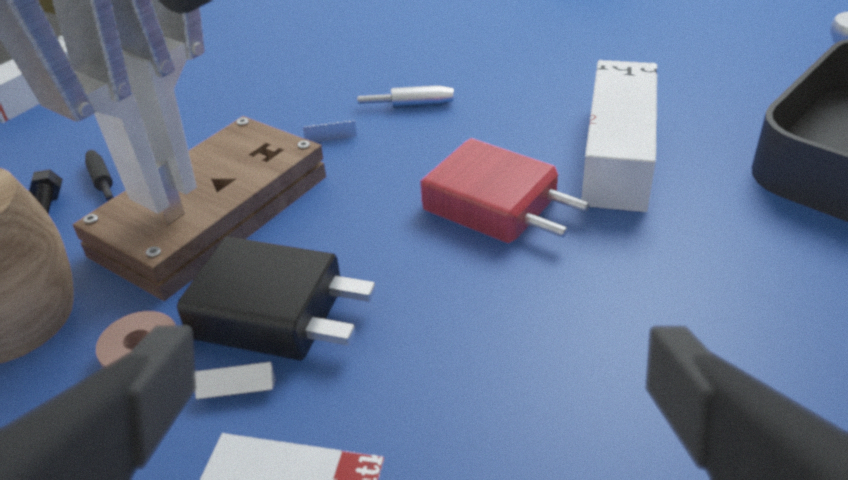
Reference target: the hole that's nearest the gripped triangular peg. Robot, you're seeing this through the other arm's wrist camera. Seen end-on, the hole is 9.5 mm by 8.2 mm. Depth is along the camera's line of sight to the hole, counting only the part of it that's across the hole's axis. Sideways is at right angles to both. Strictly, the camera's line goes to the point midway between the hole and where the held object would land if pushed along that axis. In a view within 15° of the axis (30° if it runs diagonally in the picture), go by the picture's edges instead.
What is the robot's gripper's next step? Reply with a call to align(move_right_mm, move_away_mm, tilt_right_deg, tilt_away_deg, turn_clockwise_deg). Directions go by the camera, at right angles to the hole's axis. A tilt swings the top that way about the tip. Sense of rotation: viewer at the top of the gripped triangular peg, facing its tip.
align(0.0, 0.1, 0, 0, 0)
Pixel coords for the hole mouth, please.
(172, 217)
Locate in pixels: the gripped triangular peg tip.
(172, 217)
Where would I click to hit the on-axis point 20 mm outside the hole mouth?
(158, 176)
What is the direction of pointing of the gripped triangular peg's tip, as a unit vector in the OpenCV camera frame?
[0.05, 0.76, 0.64]
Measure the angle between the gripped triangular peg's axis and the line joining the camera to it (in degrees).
55
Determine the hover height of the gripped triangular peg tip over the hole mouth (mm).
0.2
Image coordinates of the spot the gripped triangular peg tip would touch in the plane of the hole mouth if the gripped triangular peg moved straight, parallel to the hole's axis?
(172, 217)
